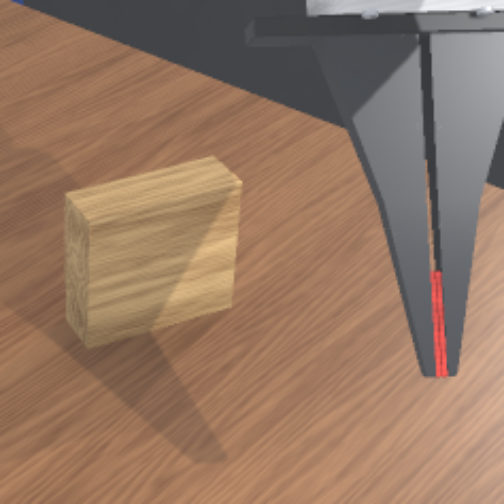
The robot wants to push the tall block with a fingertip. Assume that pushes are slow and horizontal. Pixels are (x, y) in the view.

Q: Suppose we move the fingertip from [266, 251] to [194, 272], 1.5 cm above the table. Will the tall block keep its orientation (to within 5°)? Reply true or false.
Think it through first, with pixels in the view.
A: In the view, it goes mostly left.
The center of mass is at [151, 252]. Projected to the push's height, it's at [150, 284].
The push's line passes through the center of mass.
Pushing left, through the center of mass, slides it with almost no turn.
Answer: true
